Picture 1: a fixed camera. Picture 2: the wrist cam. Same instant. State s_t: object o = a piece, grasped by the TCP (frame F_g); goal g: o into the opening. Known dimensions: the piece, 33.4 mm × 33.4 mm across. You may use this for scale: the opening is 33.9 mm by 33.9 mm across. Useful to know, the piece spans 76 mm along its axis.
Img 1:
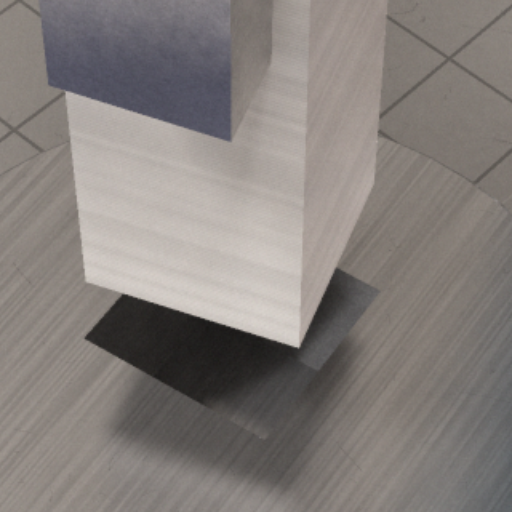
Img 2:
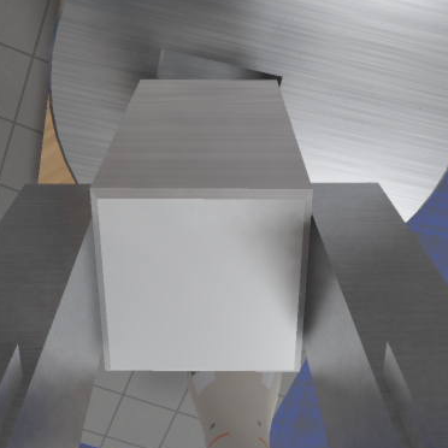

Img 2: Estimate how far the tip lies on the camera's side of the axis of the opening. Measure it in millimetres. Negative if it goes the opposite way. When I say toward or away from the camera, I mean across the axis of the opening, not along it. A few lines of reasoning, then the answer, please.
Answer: Img 2: tip at [208, 144], opening at [209, 122]
Img 1: tip at [233, 236], opening at [234, 314]
Let g be the gap along the axis, d the offset away from img 2's camera, and s the offset to the right in img 2
s ≈ -0.1 mm
In img 2 it looks 5.5 mm out along the axis: 0.26 g + 0.96 d = 5.5
In img 1 it looks 11.8 mm out along the axis: 0.58 g + 0.3 d - 0.76 s = 11.8
Solving: g = 20.1 mm, d = 0.3 mm
So: -0.3
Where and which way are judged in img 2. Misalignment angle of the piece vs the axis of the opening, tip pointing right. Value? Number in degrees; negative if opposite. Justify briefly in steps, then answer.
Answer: Tip at [208, 144]
50 mm back along its center line: [204, 223]
If it were straight, that would be at [208, 221]
The difference has a component of 3.3 px left
At about 5.21 px/mm, that's 3.3 / 5.21 = 0.6 mm
Its tail end leans asin(0.6 / 50) = 1° that way, so its tip points right
So: 1
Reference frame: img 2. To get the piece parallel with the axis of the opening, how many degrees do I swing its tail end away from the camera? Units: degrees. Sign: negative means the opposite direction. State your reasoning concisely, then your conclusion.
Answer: If it were straight, the piece would be seen about 17° from end-on
It's seen about 18° from end-on
Its tail end leans 18 - 17 = 1° farther from the camera, so its tip points closer to the camera
So: -1
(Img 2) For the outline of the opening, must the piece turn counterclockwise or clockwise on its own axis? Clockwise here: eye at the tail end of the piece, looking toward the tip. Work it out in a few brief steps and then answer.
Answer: Across its tip, its midline runs from [148, 143] to [269, 144]
Matched to the opening, that would run from [149, 130] to [267, 156]
So it's rolled about 13° counterclockwise
So: clockwise
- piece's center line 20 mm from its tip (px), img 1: [232, 149]
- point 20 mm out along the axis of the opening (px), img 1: [234, 237]
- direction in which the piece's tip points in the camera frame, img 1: [-0.08, 0.58, 0.81]
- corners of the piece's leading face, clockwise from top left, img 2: [146, 83], [271, 83], [266, 200], [150, 199]
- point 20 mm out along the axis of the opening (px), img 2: [209, 143]
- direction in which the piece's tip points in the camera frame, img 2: [0.00, -0.45, 0.89]
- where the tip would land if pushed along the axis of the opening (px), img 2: [208, 122]
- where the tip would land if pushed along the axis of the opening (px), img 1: [233, 313]
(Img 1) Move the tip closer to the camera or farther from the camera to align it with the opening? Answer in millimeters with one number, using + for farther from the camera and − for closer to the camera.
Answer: -0.1
